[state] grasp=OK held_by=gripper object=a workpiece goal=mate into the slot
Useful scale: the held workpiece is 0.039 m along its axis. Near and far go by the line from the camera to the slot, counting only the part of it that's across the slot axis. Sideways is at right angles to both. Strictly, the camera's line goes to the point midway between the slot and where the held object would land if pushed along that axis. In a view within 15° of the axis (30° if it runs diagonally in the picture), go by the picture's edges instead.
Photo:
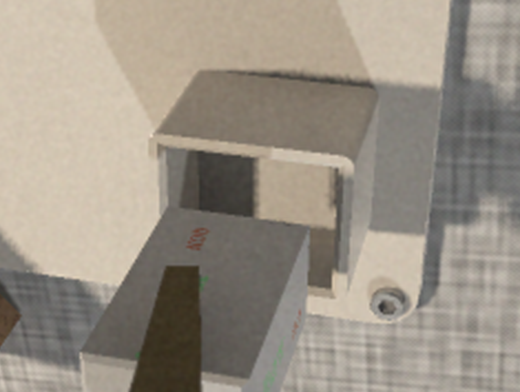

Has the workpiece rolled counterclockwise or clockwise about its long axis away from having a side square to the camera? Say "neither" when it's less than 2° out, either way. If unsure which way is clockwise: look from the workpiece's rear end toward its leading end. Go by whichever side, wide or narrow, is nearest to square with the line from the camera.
Counterclockwise
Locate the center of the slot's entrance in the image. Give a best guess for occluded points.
(248, 222)
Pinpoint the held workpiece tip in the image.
(238, 260)
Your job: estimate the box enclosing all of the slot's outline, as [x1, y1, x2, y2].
[163, 149, 337, 293]
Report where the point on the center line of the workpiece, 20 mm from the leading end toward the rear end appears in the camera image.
(203, 336)
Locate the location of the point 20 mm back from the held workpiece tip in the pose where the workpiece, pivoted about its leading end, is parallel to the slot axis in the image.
(203, 337)
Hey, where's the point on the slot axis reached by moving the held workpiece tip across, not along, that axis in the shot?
(229, 262)
